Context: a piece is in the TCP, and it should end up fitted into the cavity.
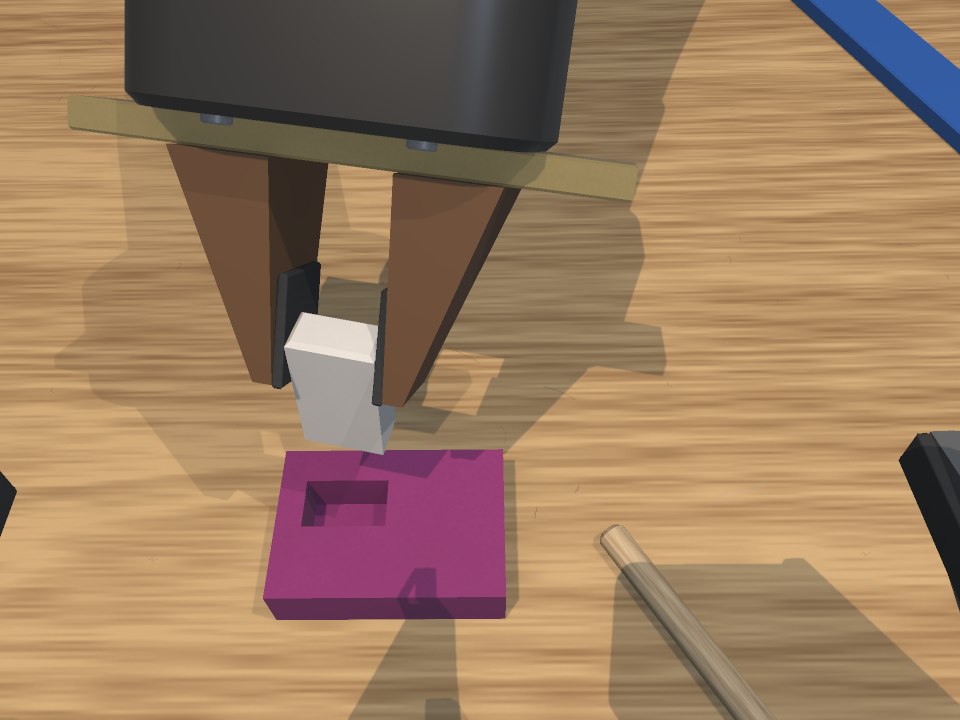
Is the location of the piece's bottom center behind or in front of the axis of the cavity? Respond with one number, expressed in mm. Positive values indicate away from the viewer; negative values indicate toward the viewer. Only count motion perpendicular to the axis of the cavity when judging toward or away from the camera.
0.5
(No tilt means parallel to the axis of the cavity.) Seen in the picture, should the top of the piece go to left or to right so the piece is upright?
left
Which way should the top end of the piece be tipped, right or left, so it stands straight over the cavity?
It should be tipped left.
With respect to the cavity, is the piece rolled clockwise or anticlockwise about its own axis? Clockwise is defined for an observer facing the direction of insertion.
clockwise
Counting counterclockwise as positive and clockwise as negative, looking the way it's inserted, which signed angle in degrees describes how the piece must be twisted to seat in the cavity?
12°
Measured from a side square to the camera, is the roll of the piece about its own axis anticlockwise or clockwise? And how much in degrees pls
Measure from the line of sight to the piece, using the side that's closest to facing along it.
25 degrees clockwise
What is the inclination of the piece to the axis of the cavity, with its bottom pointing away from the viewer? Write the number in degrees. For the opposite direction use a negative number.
-3
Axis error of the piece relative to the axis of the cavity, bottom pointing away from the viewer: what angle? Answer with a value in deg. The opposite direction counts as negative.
-3
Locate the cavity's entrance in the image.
(345, 503)
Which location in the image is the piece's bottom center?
(351, 432)
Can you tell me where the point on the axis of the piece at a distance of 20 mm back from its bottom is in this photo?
(342, 373)
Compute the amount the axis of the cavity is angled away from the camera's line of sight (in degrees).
28
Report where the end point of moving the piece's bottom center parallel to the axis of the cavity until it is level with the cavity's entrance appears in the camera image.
(368, 493)
